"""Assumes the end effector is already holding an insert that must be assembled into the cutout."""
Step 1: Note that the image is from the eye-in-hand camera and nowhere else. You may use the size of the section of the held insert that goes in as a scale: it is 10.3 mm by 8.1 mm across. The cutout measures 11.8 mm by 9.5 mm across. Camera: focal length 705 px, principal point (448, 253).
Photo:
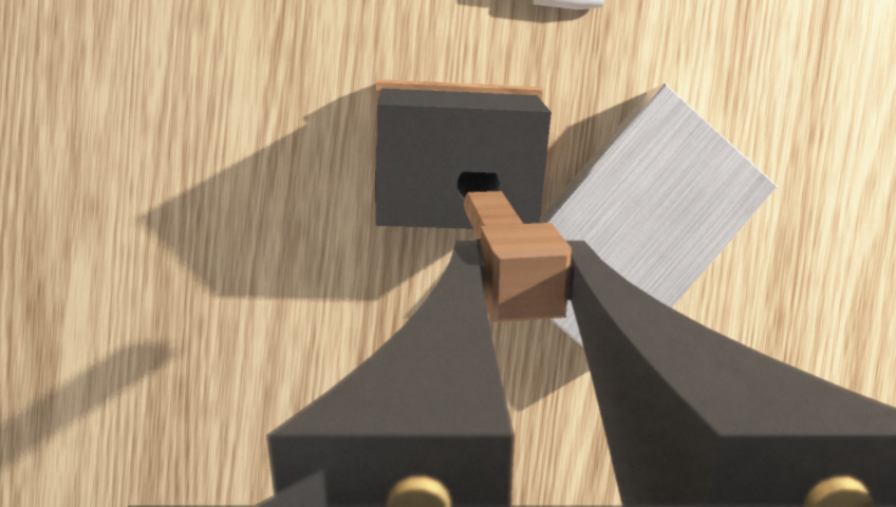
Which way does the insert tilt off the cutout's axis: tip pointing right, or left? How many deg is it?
Left, 5°
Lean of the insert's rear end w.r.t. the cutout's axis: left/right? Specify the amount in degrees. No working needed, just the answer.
Right, 5°
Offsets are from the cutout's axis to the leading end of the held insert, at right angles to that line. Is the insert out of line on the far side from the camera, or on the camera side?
On the camera side, 0.7 mm.
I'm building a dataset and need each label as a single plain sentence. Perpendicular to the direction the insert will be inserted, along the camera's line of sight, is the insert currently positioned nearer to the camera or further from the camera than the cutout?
It is positioned nearer to the camera.
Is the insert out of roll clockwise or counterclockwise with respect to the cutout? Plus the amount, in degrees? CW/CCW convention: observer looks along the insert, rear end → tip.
Counterclockwise, 3°
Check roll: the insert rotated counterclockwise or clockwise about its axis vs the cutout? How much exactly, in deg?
Counterclockwise, 3°
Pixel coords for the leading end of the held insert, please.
(484, 203)
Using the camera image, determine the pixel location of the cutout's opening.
(478, 185)
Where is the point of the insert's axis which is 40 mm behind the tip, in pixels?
(520, 267)
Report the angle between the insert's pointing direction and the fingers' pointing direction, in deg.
7°
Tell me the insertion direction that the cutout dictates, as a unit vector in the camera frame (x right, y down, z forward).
[-0.04, -0.39, 0.92]
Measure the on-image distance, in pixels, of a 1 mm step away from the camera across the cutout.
3.5
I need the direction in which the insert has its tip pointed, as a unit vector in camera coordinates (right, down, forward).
[-0.13, -0.38, 0.92]
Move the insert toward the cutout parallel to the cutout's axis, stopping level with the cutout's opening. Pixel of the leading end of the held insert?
(478, 182)
